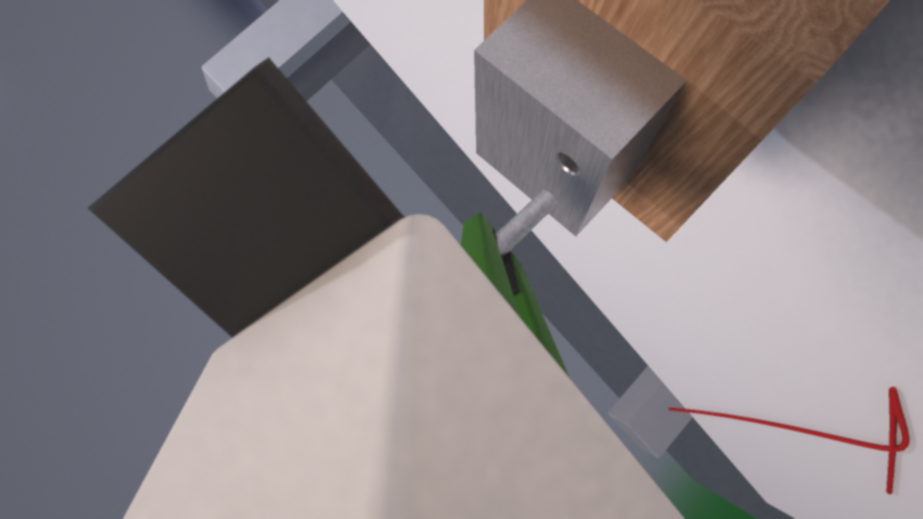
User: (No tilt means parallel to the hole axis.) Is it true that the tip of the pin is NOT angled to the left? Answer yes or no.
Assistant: yes
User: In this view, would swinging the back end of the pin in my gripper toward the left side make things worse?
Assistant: Yes
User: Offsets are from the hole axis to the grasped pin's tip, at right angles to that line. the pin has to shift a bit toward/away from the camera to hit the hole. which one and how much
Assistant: away, 3.2 mm
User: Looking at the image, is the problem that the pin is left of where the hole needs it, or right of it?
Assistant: It's right of it.
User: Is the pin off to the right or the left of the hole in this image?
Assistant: The right
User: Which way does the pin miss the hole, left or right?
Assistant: right
